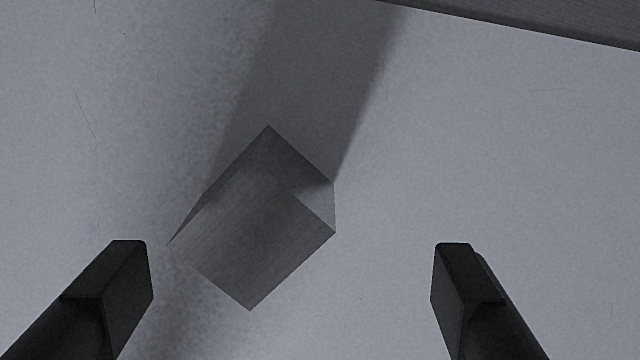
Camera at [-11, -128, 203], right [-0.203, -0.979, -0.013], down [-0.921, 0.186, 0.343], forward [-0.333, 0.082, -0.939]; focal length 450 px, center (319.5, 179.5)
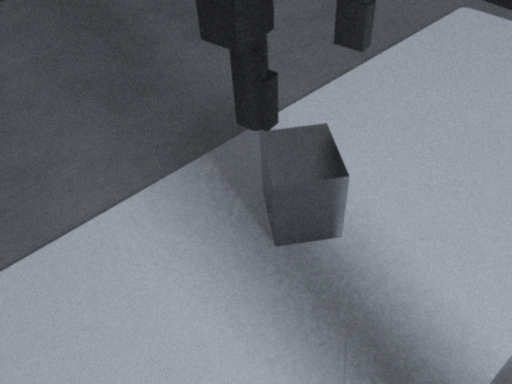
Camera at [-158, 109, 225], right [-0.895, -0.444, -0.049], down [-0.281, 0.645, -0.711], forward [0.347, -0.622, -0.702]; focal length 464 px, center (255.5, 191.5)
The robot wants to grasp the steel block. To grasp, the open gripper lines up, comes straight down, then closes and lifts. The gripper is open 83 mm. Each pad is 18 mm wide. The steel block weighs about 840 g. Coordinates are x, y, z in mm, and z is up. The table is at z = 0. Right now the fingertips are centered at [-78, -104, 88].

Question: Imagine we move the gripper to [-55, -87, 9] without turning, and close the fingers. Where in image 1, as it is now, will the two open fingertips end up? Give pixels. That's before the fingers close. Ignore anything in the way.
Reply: [163, 138] and [349, 139]

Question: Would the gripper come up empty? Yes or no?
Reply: Yes

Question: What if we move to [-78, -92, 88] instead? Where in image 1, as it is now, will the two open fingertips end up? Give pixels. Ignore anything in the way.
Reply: [111, 278] and [391, 280]
